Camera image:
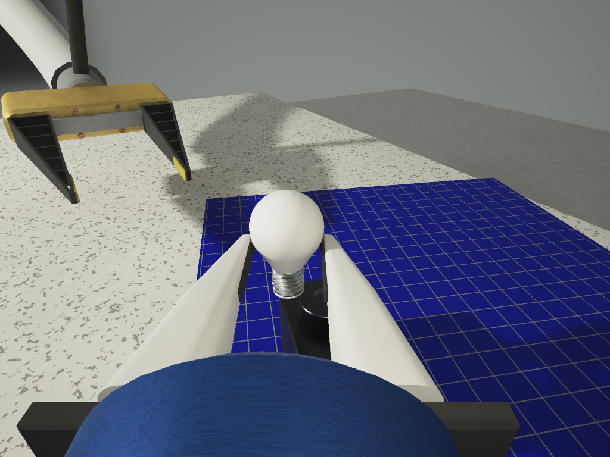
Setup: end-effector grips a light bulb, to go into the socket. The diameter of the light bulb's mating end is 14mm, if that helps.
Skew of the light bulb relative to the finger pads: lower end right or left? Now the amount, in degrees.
0.0°
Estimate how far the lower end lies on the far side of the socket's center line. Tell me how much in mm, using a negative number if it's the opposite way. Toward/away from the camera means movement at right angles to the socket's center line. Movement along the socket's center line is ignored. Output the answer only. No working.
-6.2
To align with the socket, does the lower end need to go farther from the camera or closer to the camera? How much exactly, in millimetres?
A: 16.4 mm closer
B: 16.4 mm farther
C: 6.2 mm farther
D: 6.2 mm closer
C
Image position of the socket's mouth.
(327, 297)
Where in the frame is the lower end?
(288, 289)
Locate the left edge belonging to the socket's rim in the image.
(311, 297)
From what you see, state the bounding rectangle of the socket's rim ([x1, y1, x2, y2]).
[312, 287, 342, 307]
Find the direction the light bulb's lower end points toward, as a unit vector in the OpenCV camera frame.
[0.00, 0.86, 0.50]
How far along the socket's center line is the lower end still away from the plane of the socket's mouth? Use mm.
9.6 mm
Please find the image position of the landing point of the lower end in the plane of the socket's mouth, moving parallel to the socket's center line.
(289, 306)
